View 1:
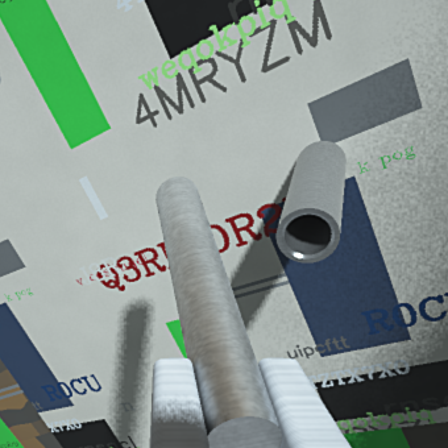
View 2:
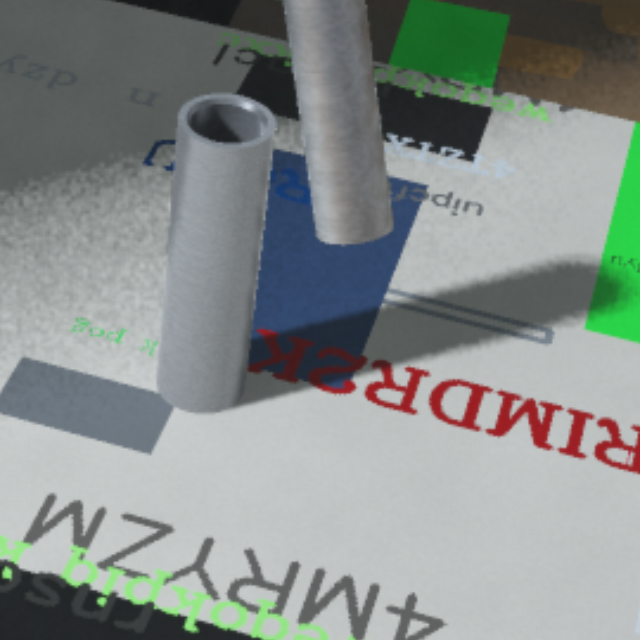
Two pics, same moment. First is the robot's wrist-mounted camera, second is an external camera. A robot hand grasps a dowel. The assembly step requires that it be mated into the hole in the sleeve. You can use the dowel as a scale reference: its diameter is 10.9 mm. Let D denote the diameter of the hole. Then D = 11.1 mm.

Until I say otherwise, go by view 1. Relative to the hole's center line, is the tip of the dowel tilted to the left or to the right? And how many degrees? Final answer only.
Left, 21°

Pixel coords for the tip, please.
x=177, y=196

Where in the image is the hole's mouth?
x=307, y=236

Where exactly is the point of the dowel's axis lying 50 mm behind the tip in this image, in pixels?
x=207, y=311

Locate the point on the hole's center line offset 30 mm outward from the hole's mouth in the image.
x=295, y=298

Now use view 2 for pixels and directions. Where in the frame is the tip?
x=355, y=230

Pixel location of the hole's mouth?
x=227, y=120

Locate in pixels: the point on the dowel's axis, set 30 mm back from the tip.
x=327, y=22

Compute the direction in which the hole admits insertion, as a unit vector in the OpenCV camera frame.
[-0.09, 0.81, 0.59]

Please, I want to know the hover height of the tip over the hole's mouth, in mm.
2.1 mm

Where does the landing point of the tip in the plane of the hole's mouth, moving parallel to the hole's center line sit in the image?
x=353, y=242

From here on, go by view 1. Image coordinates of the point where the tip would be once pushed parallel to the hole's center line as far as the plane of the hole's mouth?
x=179, y=193

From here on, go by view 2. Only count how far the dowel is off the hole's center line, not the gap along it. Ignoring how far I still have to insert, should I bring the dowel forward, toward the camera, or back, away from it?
I should bring it back.

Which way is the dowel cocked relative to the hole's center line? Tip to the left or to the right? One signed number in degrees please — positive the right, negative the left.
15
